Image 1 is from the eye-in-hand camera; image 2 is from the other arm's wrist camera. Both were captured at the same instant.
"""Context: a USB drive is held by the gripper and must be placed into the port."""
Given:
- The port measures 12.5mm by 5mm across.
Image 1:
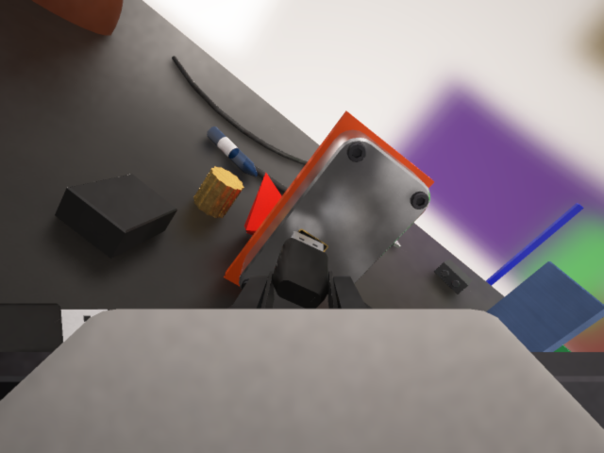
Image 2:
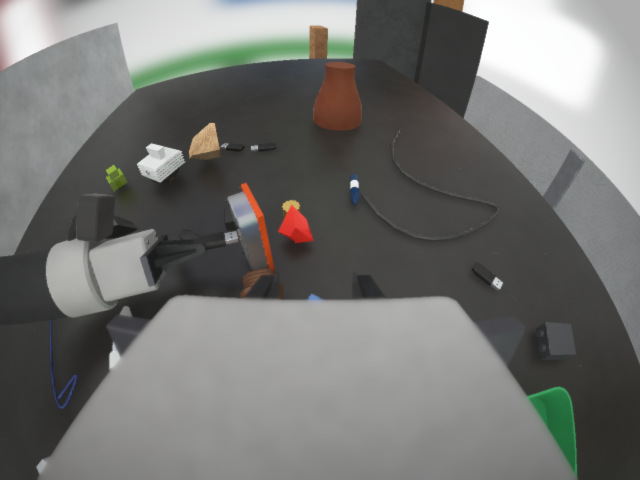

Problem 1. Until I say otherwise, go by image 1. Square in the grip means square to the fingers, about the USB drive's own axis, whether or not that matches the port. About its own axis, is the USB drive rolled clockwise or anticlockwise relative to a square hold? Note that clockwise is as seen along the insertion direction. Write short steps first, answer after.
Across its tip, its midline runs from [292, 235] to [320, 248]
Square in the fingers, that would run from [290, 242] to [322, 242]
So it's rolled about 25° clockwise
So: Clockwise

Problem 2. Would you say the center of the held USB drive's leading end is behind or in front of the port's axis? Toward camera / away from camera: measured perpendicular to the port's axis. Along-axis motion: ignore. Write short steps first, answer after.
Image 1: tip at [306, 242], port at [310, 242]
Image 2: tip at [237, 236], port at [240, 237]
Let g be the gap along the axis, d the offset away from image 1's camera, and s the offset to the right in image 1
s ≈ -1.6 mm
In image 1 it looks -0.2 mm out along the axis: 0.48 g + 0.88 d + 0.01 s = -0.2
In image 2 it looks 1.9 mm out along the axis: 1.0 g + 0.01 d - 0.05 s = 1.9
Solving: g = 1.8 mm, d = -1.2 mm
So: In front

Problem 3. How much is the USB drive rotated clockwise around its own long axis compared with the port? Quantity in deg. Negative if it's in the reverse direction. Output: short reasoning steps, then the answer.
Across its tip, its midline runs from [292, 235] to [320, 248]
Matched to the port, that would run from [293, 233] to [319, 251]
So it's rolled about 11° anticlockwise
So: -11

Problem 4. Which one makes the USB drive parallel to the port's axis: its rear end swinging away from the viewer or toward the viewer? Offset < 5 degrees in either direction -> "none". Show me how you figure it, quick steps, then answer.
If it were straight, the USB drive would be seen about 29° from end-on
It's seen about 20° from end-on
Its rear end leans 29 - 20 = 9° toward the viewer, so its tip points away from the viewer
So: Away

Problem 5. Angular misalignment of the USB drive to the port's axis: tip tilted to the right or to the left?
Right
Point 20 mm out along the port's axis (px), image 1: [312, 272]
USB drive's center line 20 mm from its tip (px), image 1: [303, 263]
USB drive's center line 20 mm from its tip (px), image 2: [216, 240]
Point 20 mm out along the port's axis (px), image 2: [220, 244]
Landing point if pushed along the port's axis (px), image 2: [239, 235]
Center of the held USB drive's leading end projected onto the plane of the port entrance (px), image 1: [306, 239]

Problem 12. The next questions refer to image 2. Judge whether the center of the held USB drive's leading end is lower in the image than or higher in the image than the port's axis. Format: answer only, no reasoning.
Higher

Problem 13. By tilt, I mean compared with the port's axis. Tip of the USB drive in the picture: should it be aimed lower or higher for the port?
higher
